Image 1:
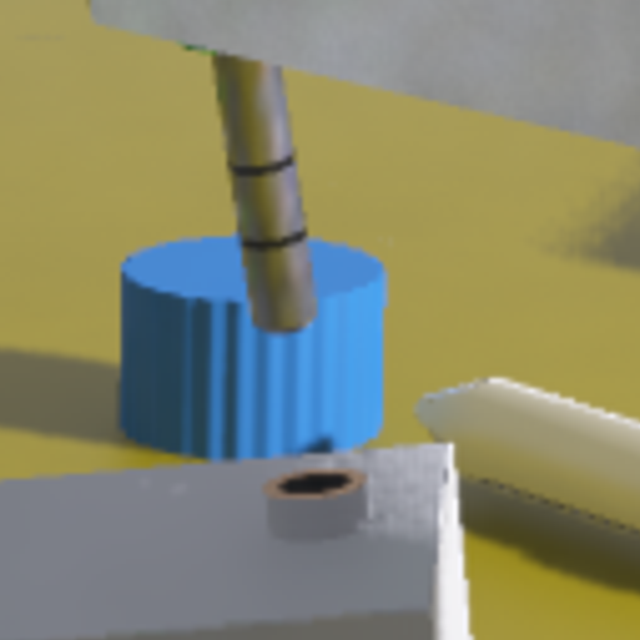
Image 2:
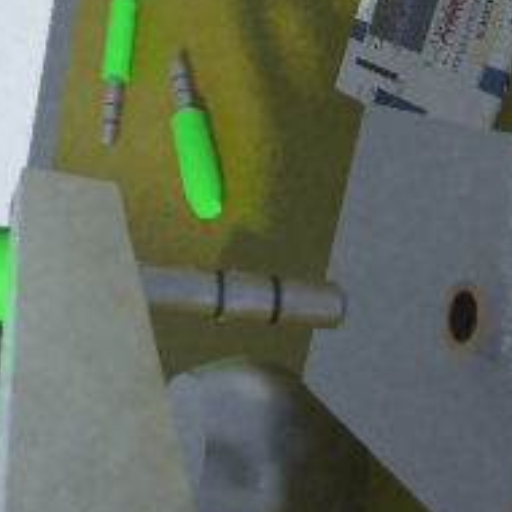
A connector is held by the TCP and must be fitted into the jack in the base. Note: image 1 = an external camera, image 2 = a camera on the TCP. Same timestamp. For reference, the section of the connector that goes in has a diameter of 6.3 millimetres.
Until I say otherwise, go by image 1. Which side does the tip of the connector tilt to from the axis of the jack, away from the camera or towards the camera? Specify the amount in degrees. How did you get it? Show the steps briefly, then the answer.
Tip at (286, 325)
20 mm back along its center line: (256, 129)
If it were straight, that would be at (266, 120)
The difference has a component of 5.7 px towards the camera
At about 2.41 px/mm, that's 5.7 / 2.41 = 2.4 mm
Its rear end leans asin(2.4 / 20) = 7° that way, so its tip points away from the camera
Answer: away, 7 degrees
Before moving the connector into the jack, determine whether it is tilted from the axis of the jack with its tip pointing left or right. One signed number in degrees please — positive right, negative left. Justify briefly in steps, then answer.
Tip at (286, 325)
20 mm back along its center line: (256, 129)
If it were straight, that would be at (266, 120)
The difference has a component of 10.4 px left
At about 10.75 px/mm, that's 10.4 / 10.75 = 1.0 mm
Its rear end leans asin(1.0 / 20) = 3° that way, so its tip points right
Answer: 3
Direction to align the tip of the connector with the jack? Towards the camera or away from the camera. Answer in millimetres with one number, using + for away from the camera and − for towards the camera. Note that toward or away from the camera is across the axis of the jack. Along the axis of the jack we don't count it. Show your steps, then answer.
Image 1: tip at (286, 325), jack at (314, 483)
Image 2: tip at (340, 305), jack at (463, 316)
Let g be the gap along the axis, d the offset away from image 1's camera, and s the offset to the right in image 1
s ≈ -1.2 mm
In image 1 it looks 15.1 mm out along the axis: 0.96 g + 0.28 d = 15.1
In image 2 it looks 2.1 mm across the axis (down is positive): -1.0 d + 0.1 s = 2.1
Solving: g = 16.4 mm, d = -2.2 mm
Answer: 2.2
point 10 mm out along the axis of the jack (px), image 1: (305, 383)
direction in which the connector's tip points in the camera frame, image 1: [0.10, 0.94, 0.32]
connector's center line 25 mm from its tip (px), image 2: (156, 288)
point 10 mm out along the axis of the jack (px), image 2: (392, 301)
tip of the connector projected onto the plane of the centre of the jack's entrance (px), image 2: (455, 330)
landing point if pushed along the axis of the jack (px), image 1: (302, 491)
